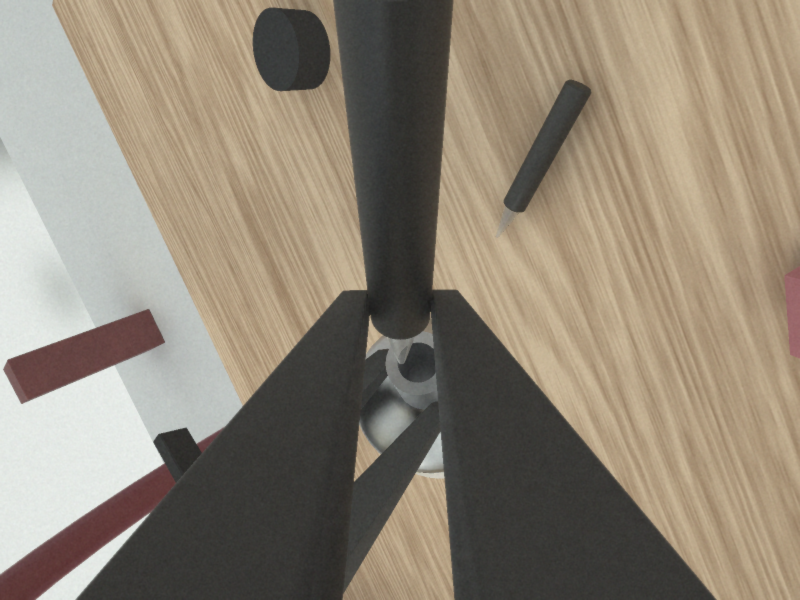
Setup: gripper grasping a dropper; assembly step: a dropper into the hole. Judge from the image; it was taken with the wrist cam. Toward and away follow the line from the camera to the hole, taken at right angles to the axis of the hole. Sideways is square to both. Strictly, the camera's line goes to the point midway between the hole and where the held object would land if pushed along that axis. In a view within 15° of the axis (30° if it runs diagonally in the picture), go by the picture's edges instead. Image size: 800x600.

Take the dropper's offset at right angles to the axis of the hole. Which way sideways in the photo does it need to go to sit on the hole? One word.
right
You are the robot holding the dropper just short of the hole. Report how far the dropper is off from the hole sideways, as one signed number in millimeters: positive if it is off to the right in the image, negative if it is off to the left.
-3.9 mm
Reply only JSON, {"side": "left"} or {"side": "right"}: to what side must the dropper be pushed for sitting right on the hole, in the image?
{"side": "right"}
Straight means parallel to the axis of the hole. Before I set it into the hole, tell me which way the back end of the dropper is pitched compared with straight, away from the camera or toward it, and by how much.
Away from the camera by 9°
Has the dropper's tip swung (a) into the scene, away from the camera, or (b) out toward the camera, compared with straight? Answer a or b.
b
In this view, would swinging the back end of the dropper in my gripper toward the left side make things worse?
No
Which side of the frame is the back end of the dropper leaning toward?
Right
